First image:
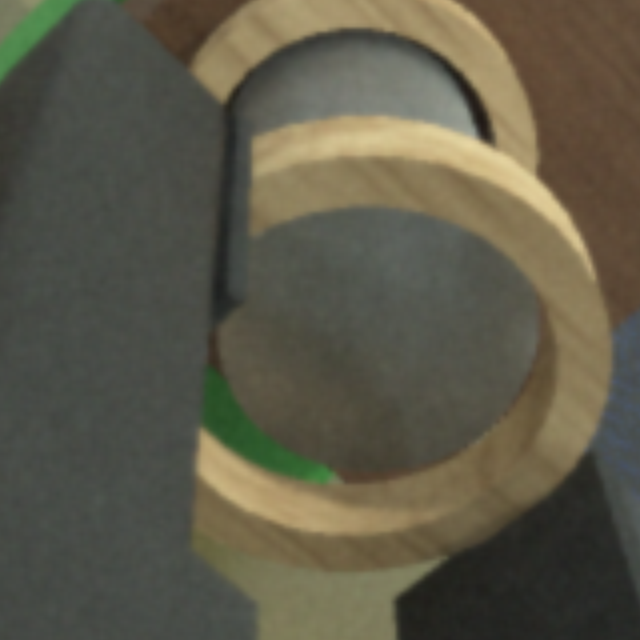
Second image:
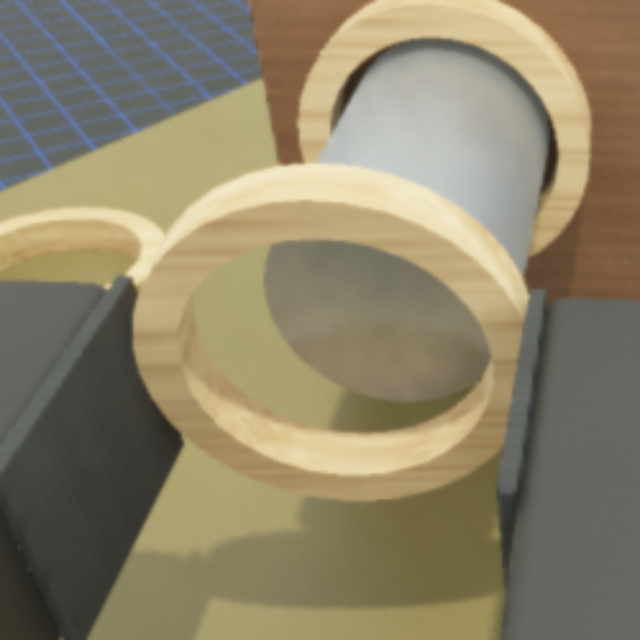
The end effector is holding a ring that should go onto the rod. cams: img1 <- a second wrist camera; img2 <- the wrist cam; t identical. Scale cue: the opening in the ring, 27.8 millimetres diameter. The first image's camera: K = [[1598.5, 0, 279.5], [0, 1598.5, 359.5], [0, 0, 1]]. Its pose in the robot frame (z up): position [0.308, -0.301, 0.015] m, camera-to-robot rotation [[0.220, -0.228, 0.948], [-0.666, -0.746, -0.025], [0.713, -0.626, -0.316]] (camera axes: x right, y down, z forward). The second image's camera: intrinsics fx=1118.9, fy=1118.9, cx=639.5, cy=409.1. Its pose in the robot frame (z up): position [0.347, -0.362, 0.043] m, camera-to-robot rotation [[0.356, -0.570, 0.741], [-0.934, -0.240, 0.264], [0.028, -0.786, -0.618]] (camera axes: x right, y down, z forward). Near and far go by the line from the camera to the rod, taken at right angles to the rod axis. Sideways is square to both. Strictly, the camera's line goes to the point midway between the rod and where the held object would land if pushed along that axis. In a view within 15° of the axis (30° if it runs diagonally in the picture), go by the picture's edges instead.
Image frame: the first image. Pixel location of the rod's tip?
(378, 335)
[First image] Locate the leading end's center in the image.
(354, 335)
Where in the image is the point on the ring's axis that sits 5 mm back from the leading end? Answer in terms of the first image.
(358, 374)
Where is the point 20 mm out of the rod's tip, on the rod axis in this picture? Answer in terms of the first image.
(400, 475)
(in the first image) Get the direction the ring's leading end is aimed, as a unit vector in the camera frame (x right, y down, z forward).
[-0.02, -0.56, 0.83]
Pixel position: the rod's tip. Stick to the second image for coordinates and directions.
(390, 302)
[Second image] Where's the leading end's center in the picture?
(347, 327)
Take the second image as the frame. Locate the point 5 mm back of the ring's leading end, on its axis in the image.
(340, 361)
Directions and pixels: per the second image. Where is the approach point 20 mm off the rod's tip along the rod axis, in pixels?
(344, 432)
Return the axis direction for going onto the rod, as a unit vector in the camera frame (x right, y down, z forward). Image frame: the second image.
[0.02, -0.62, 0.79]
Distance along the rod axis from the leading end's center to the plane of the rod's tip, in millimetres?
4.5 mm
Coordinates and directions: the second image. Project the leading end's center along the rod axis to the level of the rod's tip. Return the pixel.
(357, 301)
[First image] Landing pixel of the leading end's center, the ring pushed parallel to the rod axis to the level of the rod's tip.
(350, 308)
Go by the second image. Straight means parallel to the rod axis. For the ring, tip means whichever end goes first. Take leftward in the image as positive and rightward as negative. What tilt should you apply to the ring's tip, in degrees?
-6°
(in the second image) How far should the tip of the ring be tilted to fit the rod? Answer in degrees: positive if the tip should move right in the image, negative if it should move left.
+6°
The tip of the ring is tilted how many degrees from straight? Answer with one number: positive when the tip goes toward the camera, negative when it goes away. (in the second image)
+2°
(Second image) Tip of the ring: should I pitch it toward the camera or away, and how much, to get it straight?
Away, 2°
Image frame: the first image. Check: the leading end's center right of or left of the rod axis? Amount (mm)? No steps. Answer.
left, 1.8 mm
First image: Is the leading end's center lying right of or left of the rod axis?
left
